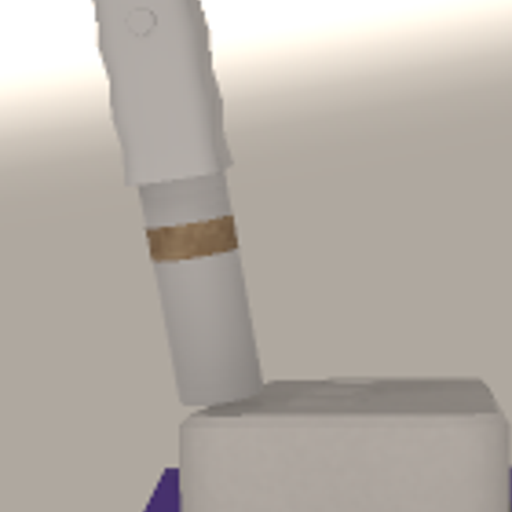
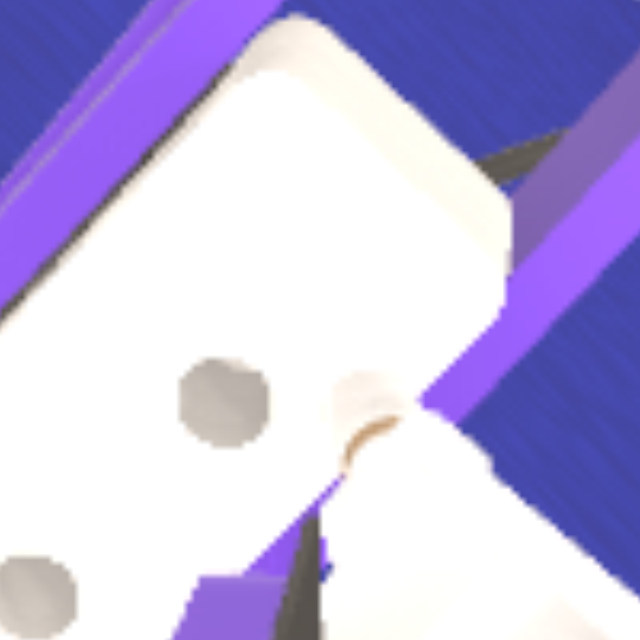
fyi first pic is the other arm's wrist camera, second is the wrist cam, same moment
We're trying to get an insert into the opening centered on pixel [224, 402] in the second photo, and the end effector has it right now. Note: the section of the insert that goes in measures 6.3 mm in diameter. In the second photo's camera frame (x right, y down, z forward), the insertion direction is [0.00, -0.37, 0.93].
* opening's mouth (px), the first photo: [326, 401]
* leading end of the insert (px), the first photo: [222, 396]
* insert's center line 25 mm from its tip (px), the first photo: [157, 52]
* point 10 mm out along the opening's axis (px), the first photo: [324, 271]
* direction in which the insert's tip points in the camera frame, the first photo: [0.15, 0.96, 0.23]
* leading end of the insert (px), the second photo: [370, 411]
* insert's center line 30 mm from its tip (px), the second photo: [437, 577]
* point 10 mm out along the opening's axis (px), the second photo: [205, 453]
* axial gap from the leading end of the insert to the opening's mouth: 0.8 mm
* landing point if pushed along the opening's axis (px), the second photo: [371, 407]
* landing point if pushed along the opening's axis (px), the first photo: [222, 406]

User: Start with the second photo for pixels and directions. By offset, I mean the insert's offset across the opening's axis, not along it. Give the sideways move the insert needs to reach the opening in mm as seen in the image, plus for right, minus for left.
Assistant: -9.4 mm

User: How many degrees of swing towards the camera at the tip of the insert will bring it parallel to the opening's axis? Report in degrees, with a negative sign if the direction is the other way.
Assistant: 4

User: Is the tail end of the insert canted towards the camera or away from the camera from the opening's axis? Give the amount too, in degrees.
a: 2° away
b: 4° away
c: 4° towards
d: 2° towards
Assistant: c

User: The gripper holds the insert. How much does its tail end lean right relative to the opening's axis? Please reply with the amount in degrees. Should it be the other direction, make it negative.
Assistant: 11

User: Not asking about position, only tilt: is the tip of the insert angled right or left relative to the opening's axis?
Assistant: left

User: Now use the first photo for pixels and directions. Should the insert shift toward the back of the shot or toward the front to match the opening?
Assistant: Toward the back

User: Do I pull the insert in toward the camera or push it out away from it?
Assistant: Push it out away from the camera, 5.9 mm.
